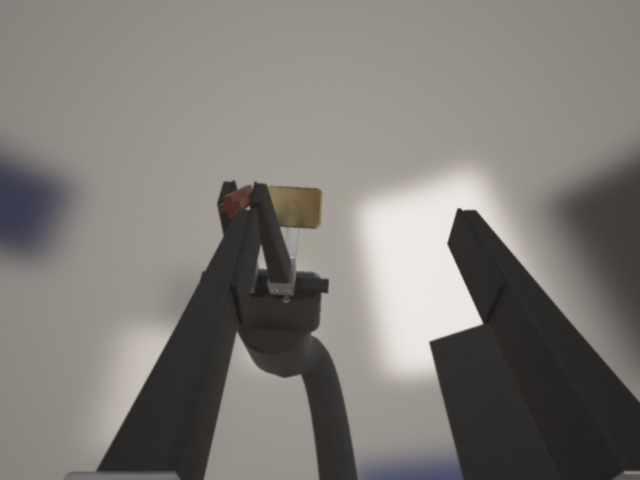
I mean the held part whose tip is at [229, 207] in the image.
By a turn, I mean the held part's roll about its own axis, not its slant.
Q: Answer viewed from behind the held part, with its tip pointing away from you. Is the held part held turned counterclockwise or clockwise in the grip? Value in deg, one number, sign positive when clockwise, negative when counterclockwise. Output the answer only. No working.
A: 16
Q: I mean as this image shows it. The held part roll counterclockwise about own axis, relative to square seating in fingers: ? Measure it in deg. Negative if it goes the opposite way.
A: 16
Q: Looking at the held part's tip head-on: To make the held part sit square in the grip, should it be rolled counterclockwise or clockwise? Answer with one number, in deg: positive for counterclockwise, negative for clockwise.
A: -16
